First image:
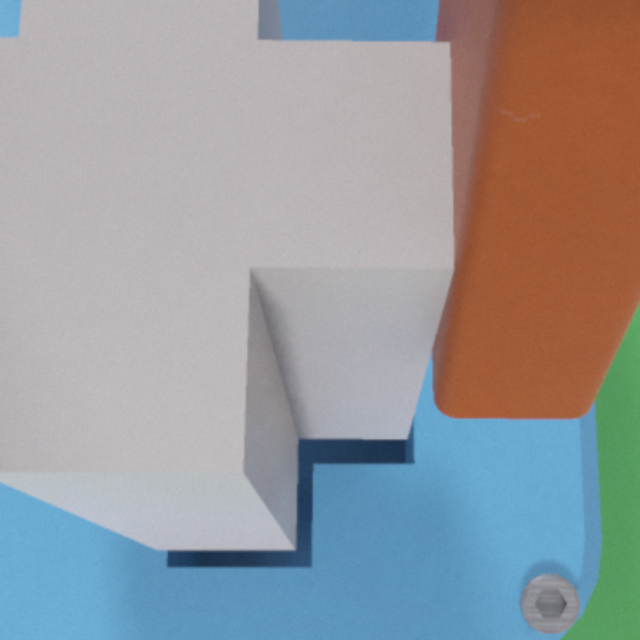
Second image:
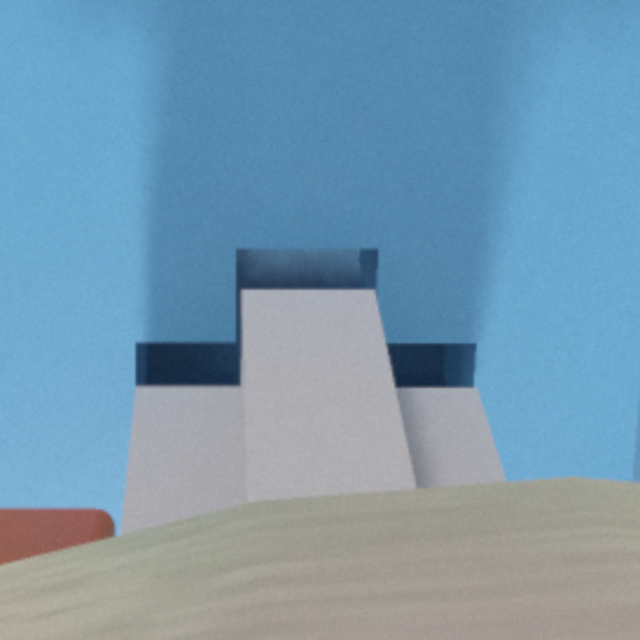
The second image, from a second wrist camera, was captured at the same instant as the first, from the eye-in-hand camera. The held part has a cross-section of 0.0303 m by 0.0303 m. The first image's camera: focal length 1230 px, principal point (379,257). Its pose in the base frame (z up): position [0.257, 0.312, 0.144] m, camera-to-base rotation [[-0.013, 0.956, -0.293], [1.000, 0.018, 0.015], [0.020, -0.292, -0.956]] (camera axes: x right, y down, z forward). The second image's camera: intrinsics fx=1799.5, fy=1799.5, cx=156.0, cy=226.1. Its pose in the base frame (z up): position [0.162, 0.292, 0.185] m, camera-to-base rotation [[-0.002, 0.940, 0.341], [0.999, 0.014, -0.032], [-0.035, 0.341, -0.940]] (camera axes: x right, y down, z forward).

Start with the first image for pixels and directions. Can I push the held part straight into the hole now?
Yes. It's lined up and straight, so push it straight in.
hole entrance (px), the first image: (244,393)
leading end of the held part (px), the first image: (233,372)
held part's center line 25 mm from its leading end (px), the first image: (198,297)
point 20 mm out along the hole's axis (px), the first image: (223,346)
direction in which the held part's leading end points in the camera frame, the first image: [-0.02, 0.29, 0.96]
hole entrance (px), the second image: (304,405)
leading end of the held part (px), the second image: (304,445)
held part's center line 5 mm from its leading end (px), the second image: (307,471)
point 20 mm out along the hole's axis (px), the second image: (313,508)
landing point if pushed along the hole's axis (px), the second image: (300,403)
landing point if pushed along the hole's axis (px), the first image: (241,391)
